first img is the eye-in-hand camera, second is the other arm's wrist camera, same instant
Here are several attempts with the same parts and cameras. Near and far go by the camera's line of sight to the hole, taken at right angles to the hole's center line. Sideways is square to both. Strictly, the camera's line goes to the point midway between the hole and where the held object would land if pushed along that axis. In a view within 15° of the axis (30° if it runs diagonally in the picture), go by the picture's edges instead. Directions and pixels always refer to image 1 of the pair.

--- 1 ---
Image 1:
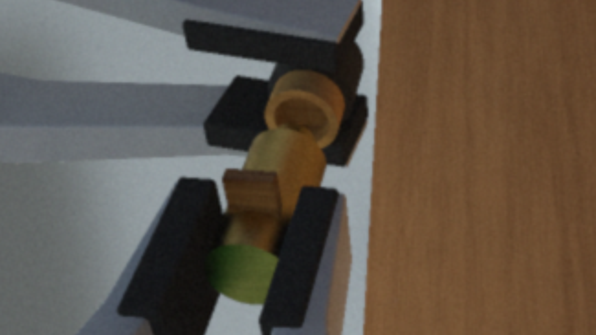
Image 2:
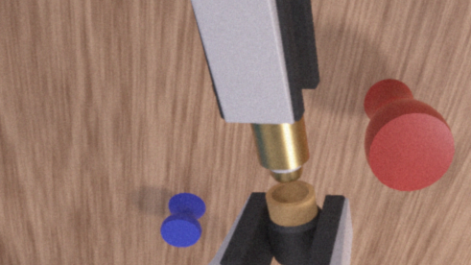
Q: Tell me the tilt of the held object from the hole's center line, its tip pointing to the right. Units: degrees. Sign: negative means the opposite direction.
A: 0
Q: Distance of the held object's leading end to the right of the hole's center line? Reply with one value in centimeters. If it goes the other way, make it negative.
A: 0.00
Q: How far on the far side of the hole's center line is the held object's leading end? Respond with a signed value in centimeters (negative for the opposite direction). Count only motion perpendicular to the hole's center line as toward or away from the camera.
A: 0.00
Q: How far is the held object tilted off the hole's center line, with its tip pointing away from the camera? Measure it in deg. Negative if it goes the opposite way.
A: 0
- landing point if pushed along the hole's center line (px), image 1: (301, 121)

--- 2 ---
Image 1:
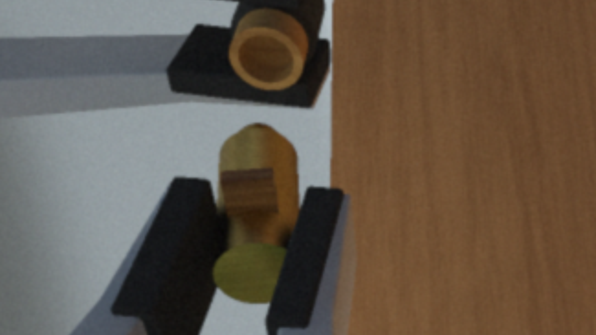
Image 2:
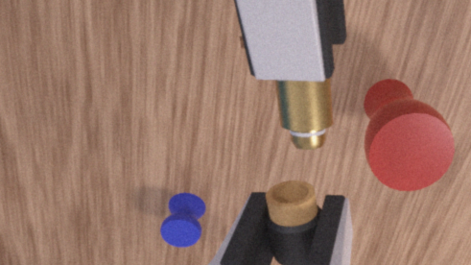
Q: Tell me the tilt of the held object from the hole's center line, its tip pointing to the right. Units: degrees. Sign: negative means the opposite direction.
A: -9
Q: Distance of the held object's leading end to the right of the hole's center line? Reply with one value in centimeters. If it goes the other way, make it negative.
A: 0.30
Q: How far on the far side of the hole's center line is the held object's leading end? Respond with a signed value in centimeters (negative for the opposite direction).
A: 0.68
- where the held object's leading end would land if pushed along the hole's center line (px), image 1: (273, 91)

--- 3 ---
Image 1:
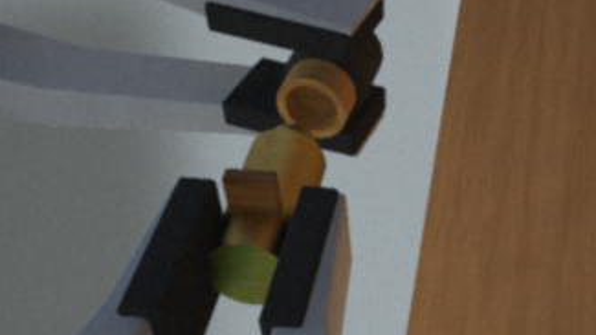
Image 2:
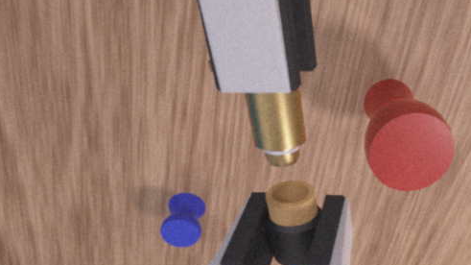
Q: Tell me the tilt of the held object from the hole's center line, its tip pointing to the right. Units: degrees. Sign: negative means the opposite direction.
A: -6
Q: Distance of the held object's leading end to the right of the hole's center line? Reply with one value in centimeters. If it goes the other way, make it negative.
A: 0.01
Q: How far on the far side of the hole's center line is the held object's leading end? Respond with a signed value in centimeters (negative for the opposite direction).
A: -0.06
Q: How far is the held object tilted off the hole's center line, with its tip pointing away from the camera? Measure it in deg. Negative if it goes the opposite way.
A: 4
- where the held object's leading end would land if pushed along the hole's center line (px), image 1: (312, 107)

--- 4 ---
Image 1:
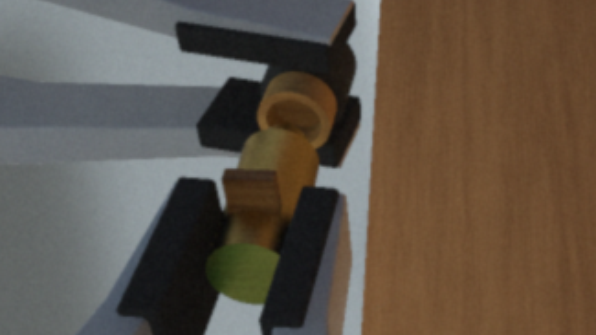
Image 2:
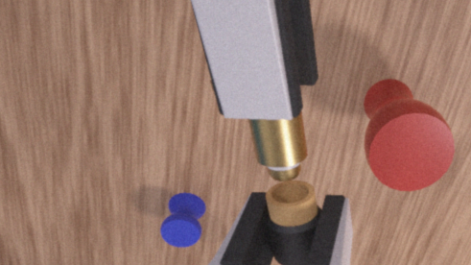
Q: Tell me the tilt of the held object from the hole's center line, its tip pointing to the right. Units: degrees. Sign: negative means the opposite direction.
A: -3
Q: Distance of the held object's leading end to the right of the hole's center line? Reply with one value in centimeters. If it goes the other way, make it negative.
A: -0.02
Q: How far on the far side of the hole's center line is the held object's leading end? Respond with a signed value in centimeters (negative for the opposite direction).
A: -0.05
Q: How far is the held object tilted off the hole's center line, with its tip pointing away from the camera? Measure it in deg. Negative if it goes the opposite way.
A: 2
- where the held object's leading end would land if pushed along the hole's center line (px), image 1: (293, 120)
